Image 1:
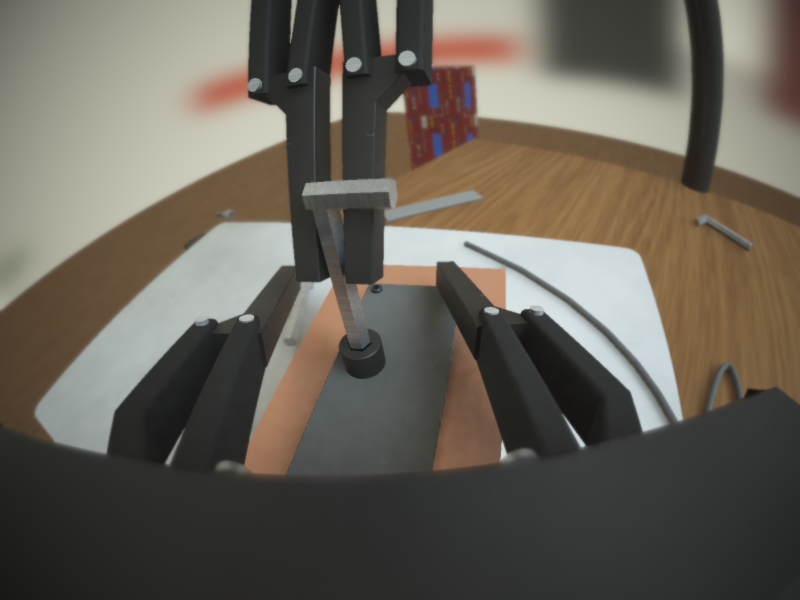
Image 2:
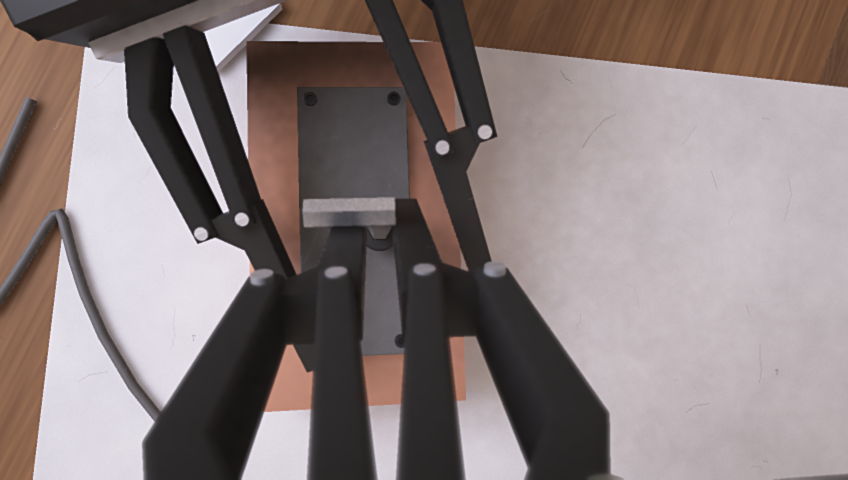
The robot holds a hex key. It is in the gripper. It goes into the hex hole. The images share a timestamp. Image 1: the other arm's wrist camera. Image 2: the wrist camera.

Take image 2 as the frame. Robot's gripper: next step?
It's lined up and straight, so slide it straight in.
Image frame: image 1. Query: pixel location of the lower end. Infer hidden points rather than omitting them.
(359, 342)
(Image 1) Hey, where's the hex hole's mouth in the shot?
(359, 342)
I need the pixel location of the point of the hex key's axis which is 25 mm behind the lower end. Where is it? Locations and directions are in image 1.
(345, 288)
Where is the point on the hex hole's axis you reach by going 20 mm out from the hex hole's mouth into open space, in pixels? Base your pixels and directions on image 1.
(348, 300)
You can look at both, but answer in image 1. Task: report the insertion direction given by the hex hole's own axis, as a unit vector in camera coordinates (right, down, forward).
[0.11, 0.78, 0.62]
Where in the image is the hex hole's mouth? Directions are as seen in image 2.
(379, 229)
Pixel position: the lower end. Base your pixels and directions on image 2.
(379, 229)
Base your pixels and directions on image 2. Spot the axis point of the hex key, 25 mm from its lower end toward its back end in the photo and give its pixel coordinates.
(379, 223)
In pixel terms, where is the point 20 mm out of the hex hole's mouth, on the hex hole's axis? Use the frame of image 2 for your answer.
(379, 224)
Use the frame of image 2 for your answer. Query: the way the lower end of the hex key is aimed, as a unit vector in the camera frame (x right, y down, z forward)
[-0.09, 0.06, 0.99]
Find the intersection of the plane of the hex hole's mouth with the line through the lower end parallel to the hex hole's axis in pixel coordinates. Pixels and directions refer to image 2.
(379, 229)
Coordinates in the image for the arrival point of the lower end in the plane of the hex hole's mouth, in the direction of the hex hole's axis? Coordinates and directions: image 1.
(359, 342)
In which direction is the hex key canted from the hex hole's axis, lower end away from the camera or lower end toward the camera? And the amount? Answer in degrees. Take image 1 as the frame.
0°
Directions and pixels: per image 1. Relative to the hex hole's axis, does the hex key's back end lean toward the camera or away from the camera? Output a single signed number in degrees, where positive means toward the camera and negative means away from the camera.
0
